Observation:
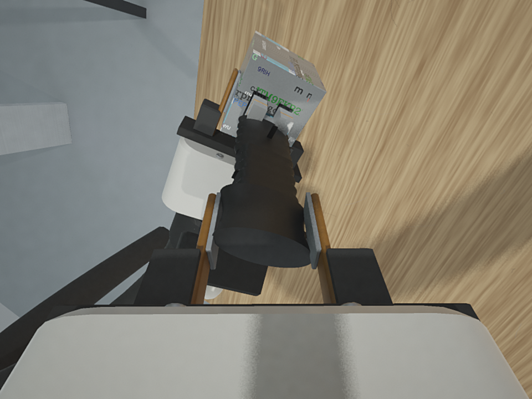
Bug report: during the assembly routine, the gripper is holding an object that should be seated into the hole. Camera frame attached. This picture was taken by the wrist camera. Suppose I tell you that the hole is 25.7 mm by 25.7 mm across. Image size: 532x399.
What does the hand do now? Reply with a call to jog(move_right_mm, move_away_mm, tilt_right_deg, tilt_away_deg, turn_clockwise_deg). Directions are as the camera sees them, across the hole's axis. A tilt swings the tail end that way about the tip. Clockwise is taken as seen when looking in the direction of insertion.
jog(0.2, 0.1, 0, 0, 0)

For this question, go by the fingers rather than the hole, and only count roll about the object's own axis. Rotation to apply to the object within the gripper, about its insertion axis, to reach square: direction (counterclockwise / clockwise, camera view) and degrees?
counterclockwise, 26°

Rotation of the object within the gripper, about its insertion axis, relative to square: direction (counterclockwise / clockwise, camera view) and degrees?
clockwise, 26°

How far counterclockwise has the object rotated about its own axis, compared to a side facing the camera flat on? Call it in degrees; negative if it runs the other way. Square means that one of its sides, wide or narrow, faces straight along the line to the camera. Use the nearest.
-27

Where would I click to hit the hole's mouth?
[264, 119]

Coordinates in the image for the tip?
[264, 120]

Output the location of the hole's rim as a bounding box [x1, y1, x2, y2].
[236, 92, 293, 142]

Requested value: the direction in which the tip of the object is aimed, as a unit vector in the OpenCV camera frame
[-0.01, -0.68, 0.73]

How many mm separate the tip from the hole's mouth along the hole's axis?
2.7 mm

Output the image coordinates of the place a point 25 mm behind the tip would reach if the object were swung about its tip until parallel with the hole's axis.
[264, 142]
